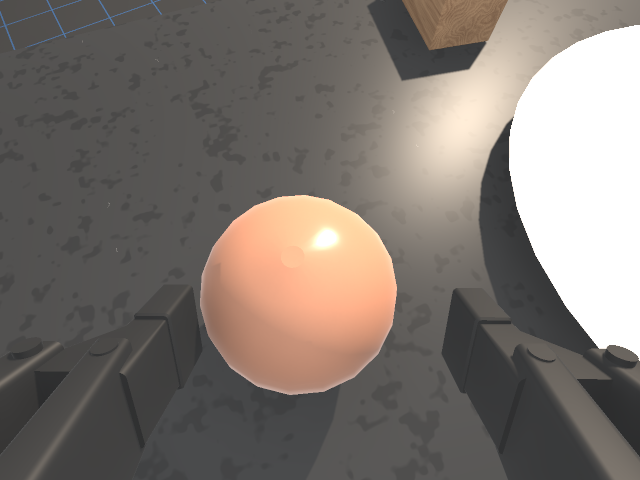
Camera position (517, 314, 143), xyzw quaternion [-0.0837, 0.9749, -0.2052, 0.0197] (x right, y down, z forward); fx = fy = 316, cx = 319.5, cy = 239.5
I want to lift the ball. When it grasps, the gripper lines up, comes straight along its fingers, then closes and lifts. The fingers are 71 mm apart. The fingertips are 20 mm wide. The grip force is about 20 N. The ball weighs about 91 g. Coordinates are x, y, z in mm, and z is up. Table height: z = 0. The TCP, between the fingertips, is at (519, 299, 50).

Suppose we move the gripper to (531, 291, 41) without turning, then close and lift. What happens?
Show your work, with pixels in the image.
Open fingertips: (182, 294) and (400, 296)
Their height above the table: 41 mm
Way in: clear.
The fingers overlap it by 24 mm from their tips.
Width at the pads: 62 mm
Once gripped, the pads press on it about 15° from head-on.
Weight: about 91 g
Center of mass: (300, 290)
The pads can hold that.
Answer: It's held firmly, and lifts cleanly.

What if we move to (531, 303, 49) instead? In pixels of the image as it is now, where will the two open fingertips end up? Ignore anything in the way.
(157, 326) and (402, 330)
